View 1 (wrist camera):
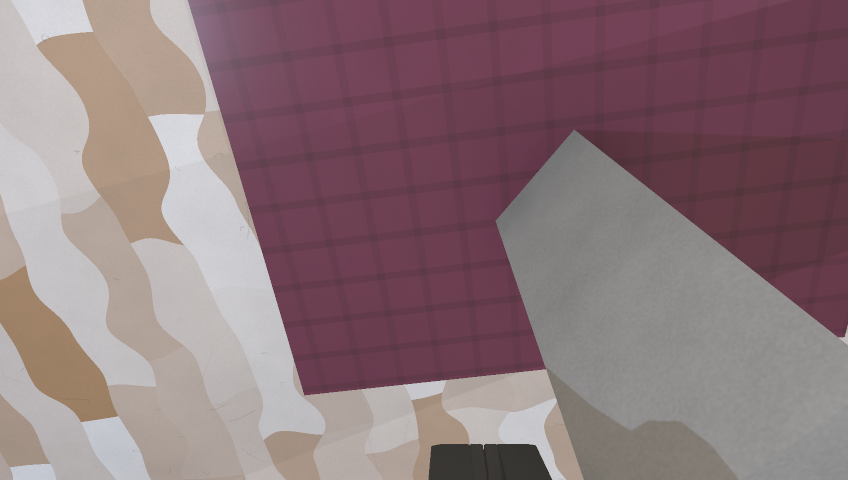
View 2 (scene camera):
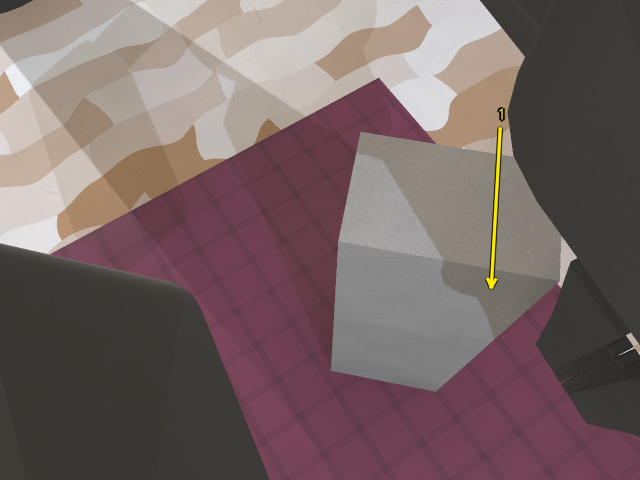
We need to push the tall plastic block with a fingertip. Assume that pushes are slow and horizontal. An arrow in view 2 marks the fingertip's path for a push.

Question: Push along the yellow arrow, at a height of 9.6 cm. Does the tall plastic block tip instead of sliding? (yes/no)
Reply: yes

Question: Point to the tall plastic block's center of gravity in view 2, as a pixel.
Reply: (409, 301)
